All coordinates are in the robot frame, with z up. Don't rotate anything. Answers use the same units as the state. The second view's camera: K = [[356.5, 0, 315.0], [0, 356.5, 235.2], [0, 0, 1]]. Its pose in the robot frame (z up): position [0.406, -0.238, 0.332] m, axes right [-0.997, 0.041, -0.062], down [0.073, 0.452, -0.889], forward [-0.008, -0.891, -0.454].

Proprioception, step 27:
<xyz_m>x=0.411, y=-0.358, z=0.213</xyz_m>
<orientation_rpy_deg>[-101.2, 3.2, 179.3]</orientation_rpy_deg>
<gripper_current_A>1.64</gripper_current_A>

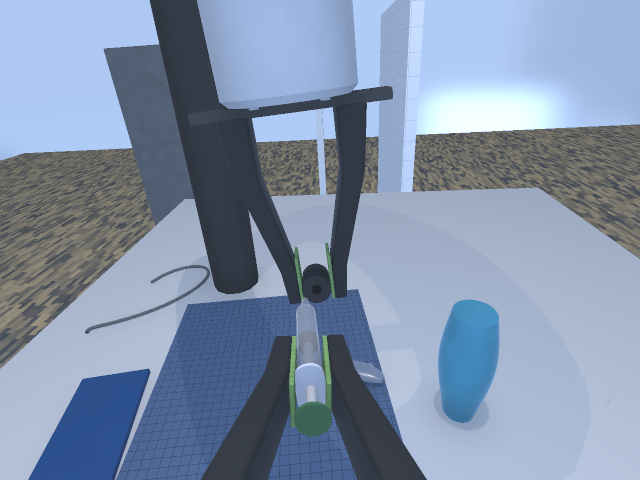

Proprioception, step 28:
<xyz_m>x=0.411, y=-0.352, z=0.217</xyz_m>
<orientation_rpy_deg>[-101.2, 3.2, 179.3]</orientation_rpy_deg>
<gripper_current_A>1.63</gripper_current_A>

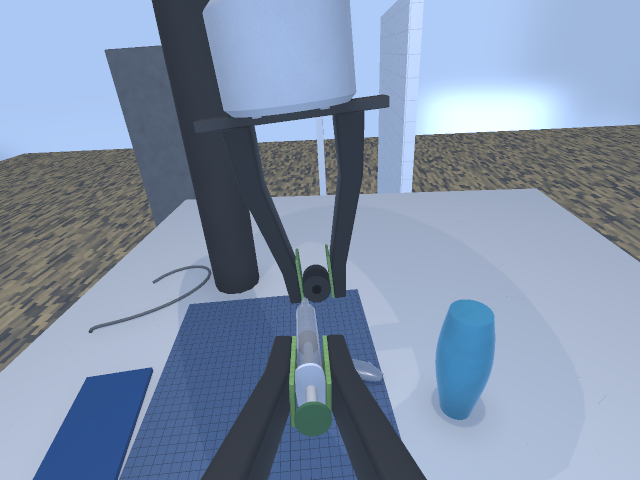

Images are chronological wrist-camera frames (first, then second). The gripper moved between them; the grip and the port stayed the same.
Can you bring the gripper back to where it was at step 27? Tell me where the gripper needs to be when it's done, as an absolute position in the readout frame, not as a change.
x=0.411, y=-0.358, z=0.213

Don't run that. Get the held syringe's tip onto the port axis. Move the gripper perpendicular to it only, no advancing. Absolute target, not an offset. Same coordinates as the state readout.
x=0.404, y=-0.352, z=0.216

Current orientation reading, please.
[-101.2, 3.2, 179.3]
